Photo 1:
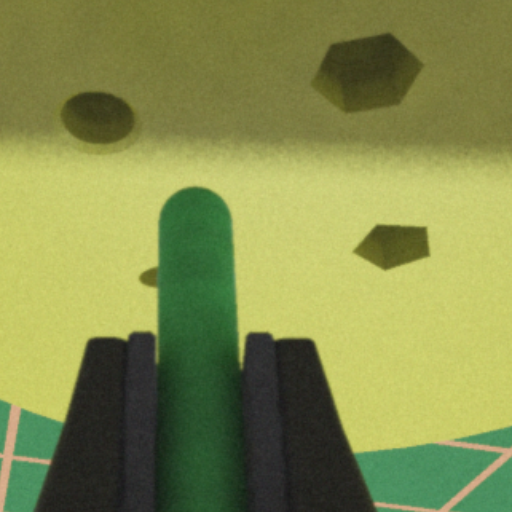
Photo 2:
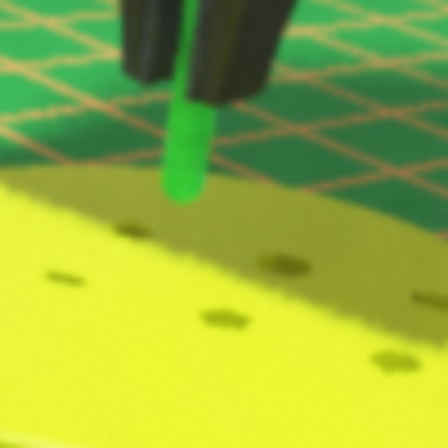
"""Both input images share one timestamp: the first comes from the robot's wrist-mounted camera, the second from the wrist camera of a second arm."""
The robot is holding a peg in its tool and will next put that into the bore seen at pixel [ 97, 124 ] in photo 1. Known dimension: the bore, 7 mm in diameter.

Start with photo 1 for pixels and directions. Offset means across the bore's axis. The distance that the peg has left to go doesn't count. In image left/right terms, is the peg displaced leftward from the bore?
No
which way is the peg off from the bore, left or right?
right
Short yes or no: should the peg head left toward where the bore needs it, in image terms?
Yes
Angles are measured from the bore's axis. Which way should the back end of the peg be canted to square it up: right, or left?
It should be canted left.
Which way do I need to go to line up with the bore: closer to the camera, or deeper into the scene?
Closer to the camera.
